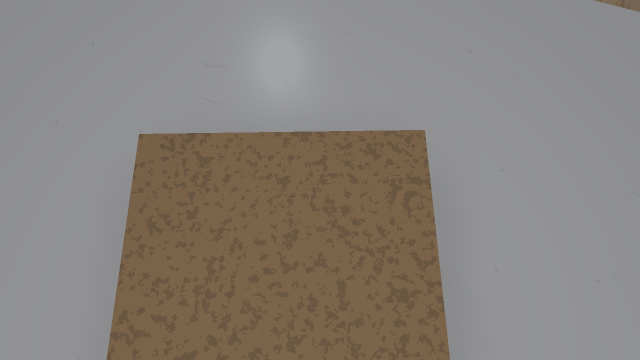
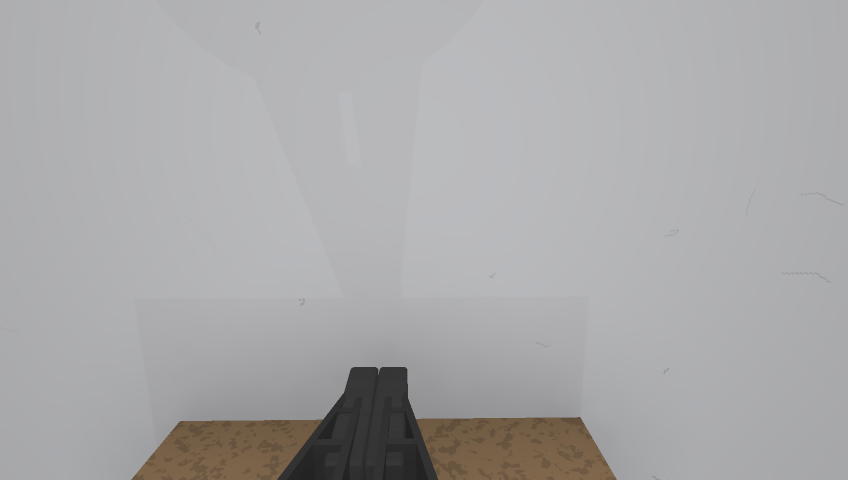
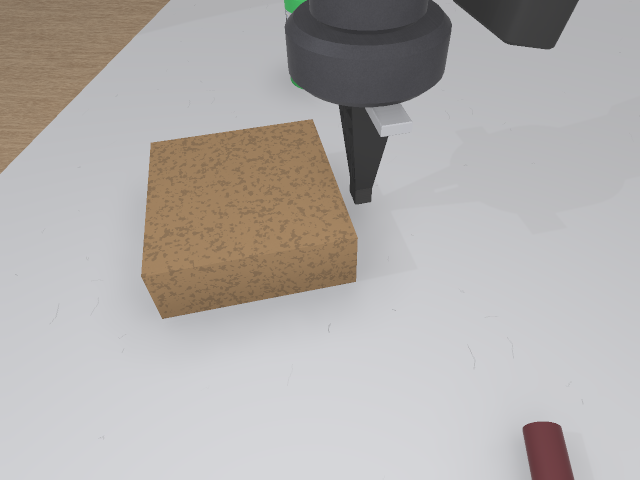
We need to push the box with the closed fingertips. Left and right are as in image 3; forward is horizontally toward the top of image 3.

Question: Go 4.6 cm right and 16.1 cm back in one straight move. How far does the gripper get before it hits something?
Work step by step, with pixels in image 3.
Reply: Path of the gripper's tip: (360, 196) to (492, 443)
Height above the table: 1.2 cm to 1.2 cm
Nothing is in the way.
Answer: All the way
